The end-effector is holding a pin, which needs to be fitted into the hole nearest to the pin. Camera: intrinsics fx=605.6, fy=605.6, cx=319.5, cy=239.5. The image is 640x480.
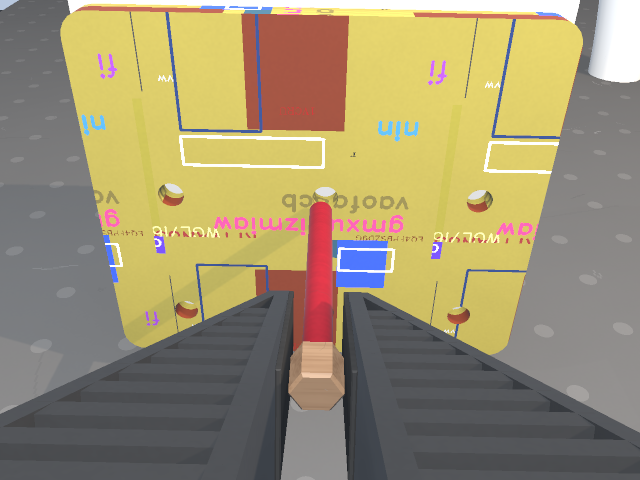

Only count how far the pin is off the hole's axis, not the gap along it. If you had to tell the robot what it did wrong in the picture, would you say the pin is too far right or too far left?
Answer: I'd say it's too far left.

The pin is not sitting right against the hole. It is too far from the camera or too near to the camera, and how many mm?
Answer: Too far from the camera, by 3 mm.

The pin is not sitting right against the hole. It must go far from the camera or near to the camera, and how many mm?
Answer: Near to the camera, by 3 mm.

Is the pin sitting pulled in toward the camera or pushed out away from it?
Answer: Pushed out away from the camera, 3 mm.
